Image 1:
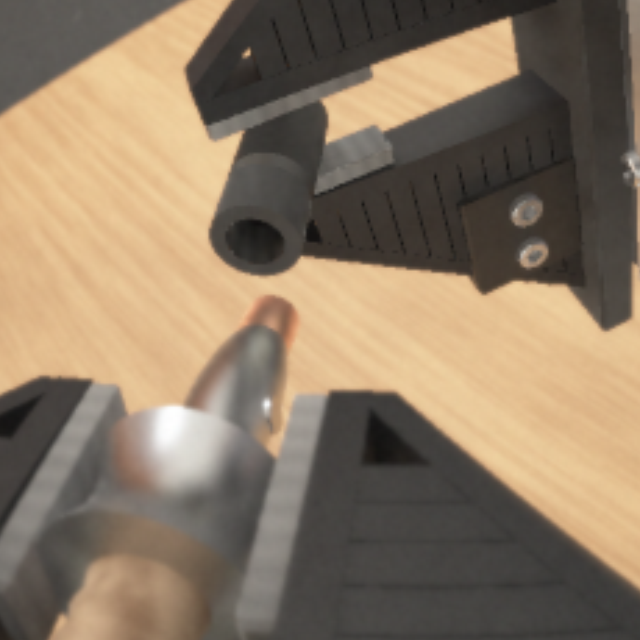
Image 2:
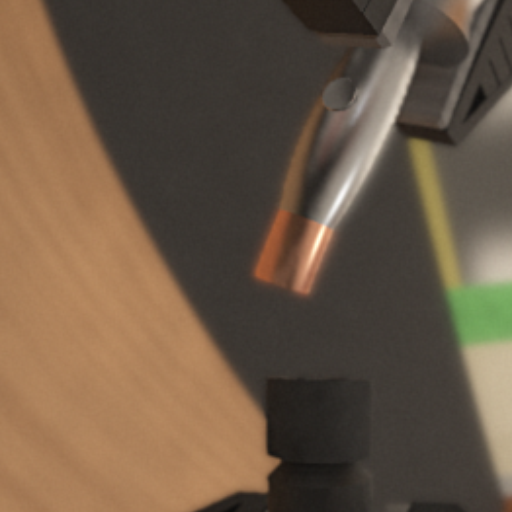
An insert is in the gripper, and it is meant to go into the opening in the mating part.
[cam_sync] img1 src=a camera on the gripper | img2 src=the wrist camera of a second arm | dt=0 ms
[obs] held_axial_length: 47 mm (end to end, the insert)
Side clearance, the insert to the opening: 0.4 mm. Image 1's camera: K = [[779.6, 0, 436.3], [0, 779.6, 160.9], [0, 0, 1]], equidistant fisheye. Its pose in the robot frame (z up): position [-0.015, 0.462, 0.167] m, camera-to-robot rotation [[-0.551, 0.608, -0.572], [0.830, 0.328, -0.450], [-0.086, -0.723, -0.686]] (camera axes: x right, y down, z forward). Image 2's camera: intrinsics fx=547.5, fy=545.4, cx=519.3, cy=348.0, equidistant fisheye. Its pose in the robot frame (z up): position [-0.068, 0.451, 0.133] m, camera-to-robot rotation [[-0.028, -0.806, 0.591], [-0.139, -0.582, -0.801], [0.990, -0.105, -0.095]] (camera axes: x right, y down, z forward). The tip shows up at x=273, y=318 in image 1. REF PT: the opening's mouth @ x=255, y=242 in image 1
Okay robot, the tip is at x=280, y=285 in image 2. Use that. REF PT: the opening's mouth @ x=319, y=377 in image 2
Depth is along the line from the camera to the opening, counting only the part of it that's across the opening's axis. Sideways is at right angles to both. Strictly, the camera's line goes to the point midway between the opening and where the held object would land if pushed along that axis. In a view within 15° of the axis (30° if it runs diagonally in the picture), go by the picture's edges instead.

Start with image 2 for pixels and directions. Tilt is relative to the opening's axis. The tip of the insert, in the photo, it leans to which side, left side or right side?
left
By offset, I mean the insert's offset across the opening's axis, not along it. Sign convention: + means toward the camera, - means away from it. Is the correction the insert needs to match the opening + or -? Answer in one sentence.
The correction is -.
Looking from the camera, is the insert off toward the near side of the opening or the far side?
Near side
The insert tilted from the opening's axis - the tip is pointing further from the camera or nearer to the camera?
Further
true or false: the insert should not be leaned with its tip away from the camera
true
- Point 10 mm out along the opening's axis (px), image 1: x=235, y=317
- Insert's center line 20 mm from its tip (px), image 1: x=215, y=447
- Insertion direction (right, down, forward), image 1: [0.01, -0.60, 0.80]
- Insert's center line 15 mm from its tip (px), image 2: x=348, y=123
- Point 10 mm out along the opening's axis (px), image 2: x=324, y=262
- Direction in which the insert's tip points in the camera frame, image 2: [-0.36, 0.93, 0.01]
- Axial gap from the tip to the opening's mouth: 7.7 mm
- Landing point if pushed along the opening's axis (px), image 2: x=276, y=377
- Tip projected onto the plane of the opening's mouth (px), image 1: x=285, y=261
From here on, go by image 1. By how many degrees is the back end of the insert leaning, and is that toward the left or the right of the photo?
7°, toward the left.
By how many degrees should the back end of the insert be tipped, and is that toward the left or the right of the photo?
7°, toward the right.
